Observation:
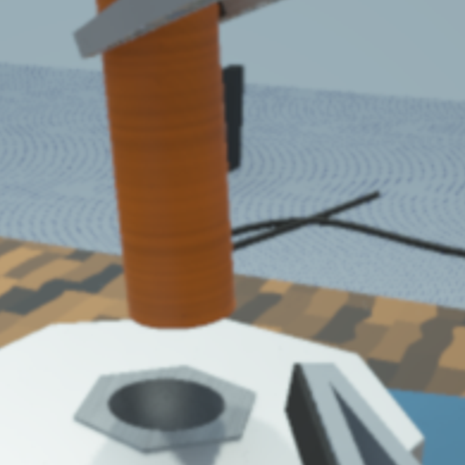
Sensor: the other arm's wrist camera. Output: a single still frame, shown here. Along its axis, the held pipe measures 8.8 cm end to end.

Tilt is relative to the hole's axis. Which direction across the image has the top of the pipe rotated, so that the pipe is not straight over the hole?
Left
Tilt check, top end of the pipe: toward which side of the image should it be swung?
Right
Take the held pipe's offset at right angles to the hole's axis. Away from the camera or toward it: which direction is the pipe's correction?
Toward the camera.
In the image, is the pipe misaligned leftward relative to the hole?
No
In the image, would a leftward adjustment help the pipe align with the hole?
Yes
